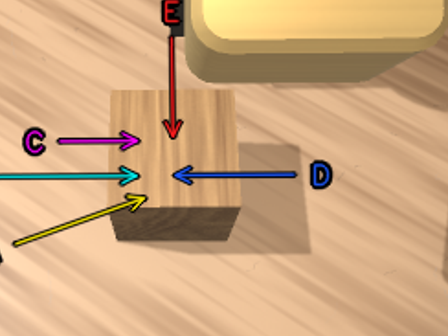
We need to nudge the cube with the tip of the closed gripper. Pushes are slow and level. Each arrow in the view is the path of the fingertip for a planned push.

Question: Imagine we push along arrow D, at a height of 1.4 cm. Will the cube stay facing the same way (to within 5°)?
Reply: Yes.
